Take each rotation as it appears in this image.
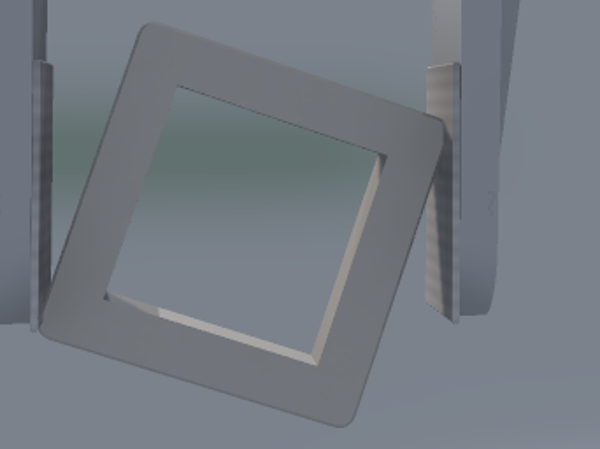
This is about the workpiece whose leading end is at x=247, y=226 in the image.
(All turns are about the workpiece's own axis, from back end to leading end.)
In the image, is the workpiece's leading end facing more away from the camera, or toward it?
toward
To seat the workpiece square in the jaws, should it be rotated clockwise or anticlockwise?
anticlockwise
